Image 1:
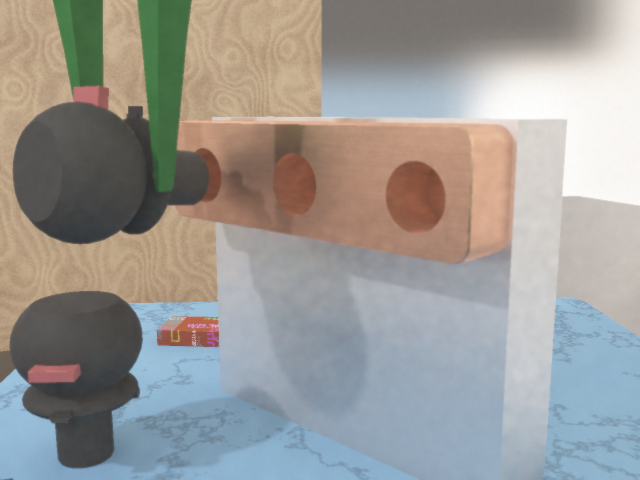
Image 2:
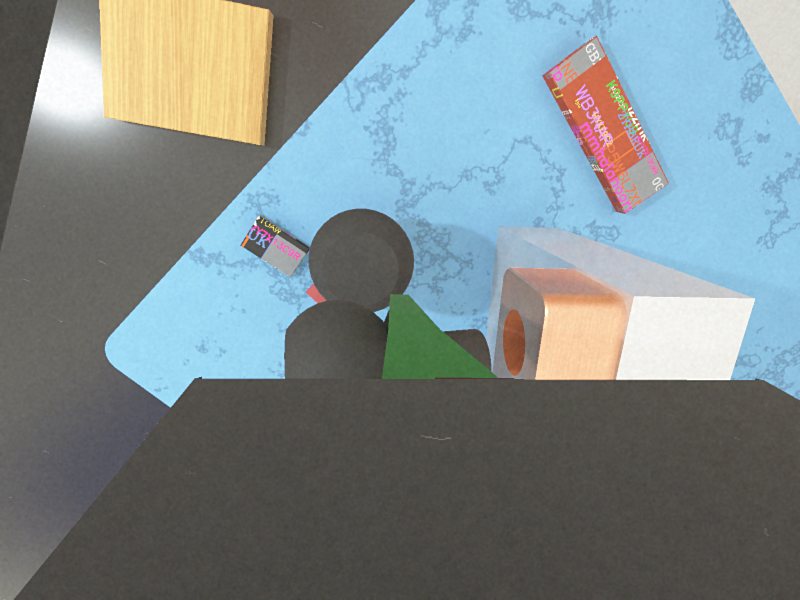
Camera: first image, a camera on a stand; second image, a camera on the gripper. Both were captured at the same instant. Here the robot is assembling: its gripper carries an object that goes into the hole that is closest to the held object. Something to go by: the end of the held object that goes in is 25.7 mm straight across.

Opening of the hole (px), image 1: (204, 175)
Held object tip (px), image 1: (192, 178)
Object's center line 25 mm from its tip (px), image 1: (148, 176)
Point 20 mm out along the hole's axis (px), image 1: (170, 178)
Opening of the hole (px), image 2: (513, 342)
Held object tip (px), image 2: (480, 359)
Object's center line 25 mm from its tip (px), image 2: (421, 365)
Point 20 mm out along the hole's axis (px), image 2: (465, 341)
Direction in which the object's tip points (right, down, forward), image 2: [0.98, -0.07, 0.16]
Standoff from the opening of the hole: 12.9 mm
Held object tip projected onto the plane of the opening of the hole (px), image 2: (510, 359)
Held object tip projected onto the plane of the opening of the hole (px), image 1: (214, 176)
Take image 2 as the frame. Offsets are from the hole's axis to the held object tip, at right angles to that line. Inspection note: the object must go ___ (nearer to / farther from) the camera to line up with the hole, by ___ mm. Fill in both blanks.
Nearer to, 3.4 mm
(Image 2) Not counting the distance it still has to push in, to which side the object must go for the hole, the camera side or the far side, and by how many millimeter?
To the camera side, 3.4 mm.
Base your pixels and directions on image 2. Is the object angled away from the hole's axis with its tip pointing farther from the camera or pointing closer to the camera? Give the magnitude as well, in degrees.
4° farther
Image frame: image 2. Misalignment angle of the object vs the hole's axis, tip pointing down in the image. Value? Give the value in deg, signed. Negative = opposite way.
-6
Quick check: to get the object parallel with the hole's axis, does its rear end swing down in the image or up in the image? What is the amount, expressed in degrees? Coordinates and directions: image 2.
6° up
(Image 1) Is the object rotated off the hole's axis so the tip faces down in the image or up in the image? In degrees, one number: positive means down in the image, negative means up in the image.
6
